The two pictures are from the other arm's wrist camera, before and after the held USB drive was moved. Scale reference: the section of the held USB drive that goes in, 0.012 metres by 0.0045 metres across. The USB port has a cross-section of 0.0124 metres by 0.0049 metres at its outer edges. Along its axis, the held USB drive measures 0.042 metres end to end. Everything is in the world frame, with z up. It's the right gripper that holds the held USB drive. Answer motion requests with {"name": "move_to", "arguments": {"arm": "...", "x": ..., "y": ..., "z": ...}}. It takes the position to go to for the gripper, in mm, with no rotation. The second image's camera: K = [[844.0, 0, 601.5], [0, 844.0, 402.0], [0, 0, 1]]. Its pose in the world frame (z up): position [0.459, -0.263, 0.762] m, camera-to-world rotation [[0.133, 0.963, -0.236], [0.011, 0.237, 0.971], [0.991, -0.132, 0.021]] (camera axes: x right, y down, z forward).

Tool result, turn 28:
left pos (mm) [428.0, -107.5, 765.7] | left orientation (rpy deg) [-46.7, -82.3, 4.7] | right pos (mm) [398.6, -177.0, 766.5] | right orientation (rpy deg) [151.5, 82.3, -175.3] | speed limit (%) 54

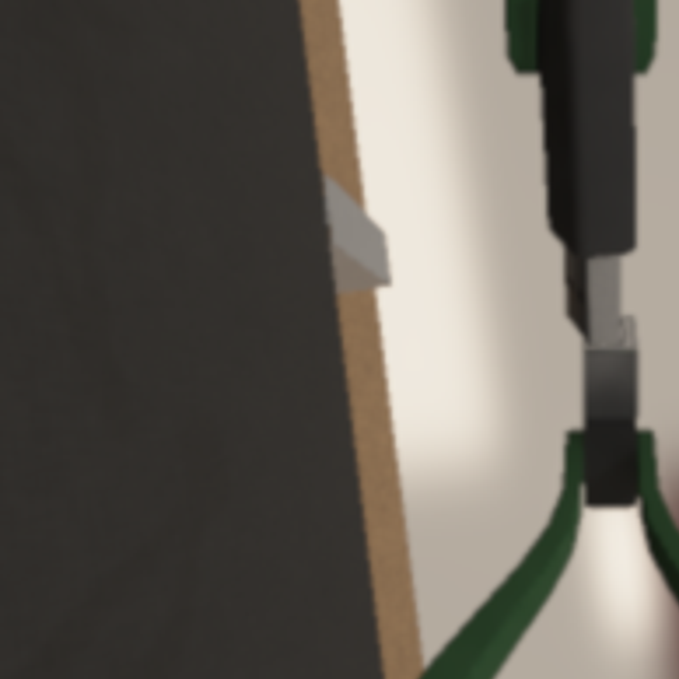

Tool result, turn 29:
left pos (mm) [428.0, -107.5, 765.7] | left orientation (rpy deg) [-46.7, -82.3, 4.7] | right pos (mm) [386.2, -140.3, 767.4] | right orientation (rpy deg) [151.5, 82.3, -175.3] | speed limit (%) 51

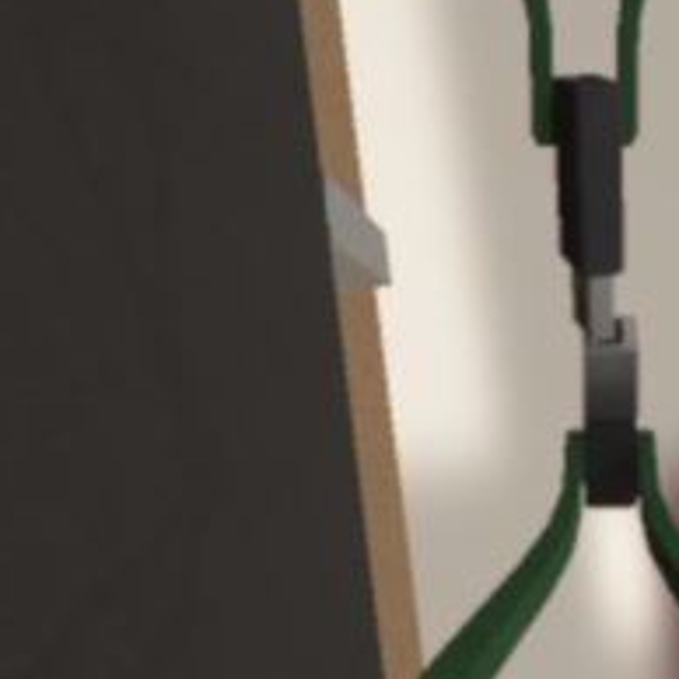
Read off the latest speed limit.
51%
